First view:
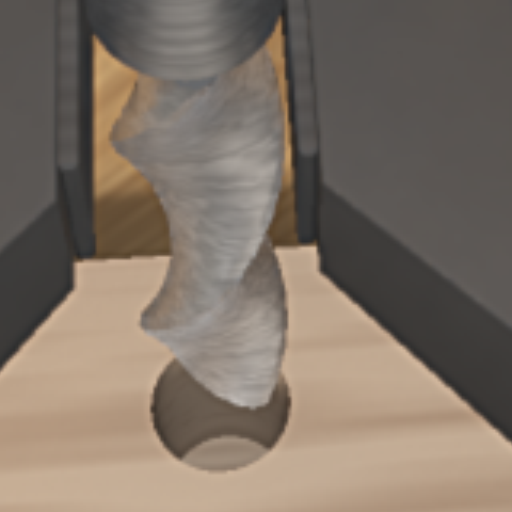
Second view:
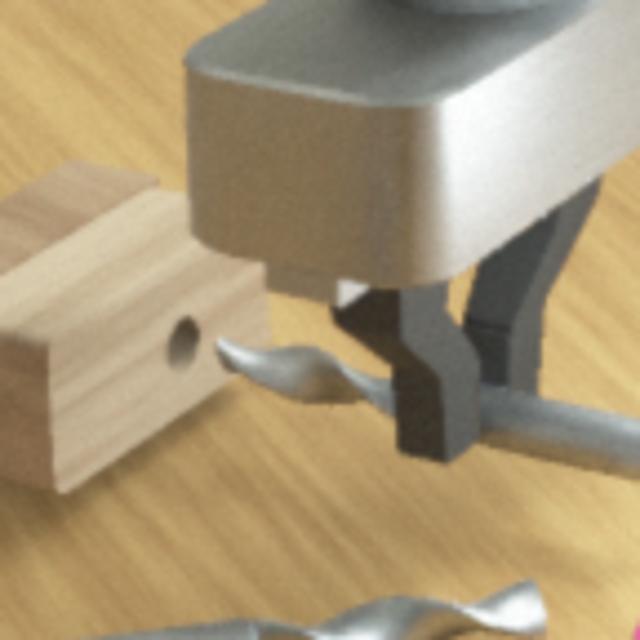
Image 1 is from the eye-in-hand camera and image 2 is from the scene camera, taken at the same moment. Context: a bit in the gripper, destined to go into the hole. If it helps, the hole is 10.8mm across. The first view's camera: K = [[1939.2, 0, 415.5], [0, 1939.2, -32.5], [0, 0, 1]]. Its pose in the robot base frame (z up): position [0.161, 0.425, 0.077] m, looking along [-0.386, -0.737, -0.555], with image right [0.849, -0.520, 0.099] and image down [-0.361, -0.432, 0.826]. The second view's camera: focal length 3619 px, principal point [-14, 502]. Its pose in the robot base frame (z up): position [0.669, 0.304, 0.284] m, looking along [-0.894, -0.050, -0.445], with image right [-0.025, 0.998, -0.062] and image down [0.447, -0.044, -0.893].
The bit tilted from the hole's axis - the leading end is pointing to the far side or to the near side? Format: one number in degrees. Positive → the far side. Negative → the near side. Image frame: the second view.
0
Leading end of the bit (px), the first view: [217, 356]
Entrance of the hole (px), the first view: [220, 404]
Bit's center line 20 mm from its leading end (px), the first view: [206, 233]
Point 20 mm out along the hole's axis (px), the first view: [212, 295]
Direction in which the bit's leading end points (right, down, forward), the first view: [-0.05, 0.56, 0.83]
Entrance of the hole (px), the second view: [183, 345]
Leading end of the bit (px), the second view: [227, 355]
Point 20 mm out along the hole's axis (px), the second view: [278, 367]
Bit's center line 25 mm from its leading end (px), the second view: [349, 384]
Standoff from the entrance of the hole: 9 mm
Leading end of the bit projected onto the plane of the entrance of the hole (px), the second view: [183, 345]
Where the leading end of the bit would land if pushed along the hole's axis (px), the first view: [221, 404]

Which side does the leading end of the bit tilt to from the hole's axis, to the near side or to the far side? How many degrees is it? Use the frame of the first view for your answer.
0°
